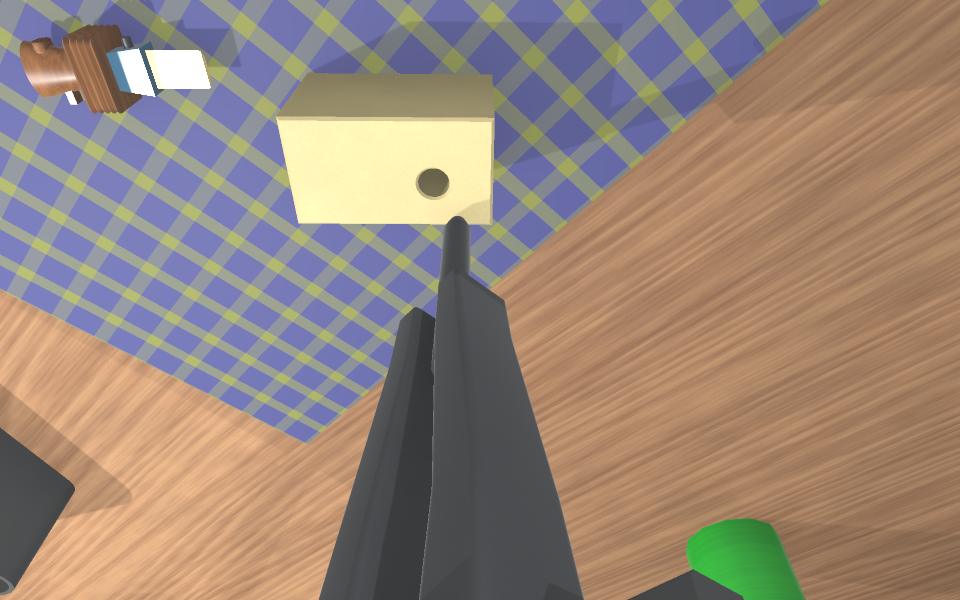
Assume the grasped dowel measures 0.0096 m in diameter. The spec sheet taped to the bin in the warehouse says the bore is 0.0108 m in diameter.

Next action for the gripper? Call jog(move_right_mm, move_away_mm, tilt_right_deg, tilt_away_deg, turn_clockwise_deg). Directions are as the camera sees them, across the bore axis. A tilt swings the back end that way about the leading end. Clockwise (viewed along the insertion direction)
jog(-9.6, -13.5, 0, 0, 0)
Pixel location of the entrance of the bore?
[433, 183]
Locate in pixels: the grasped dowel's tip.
[457, 223]
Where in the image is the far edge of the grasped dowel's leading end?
[456, 230]
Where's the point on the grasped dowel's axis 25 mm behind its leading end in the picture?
[455, 262]
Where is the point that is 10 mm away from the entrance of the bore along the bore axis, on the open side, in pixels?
[431, 197]
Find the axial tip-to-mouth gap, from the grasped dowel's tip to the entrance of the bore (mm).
1.5 mm
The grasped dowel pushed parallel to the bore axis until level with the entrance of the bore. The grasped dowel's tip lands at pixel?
[457, 220]
